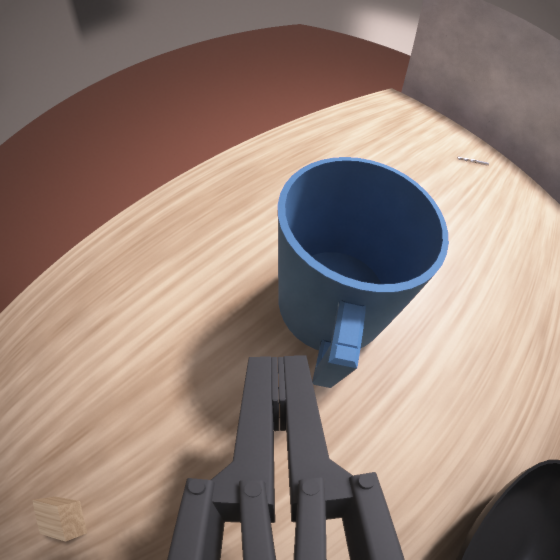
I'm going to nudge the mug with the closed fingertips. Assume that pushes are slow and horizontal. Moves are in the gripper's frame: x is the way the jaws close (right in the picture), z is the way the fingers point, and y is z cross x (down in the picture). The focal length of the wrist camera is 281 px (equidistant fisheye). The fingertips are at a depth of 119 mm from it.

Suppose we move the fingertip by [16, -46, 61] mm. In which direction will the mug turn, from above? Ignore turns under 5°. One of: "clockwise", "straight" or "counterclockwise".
clockwise

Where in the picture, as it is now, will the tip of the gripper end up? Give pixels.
[302, 232]

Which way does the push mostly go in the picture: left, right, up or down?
up

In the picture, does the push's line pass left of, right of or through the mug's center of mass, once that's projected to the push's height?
Left of it

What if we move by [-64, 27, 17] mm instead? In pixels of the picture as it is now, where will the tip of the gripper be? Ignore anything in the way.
[166, 385]

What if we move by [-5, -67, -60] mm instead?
[240, 314]

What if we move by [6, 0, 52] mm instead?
[285, 313]

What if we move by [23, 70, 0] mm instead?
[318, 451]
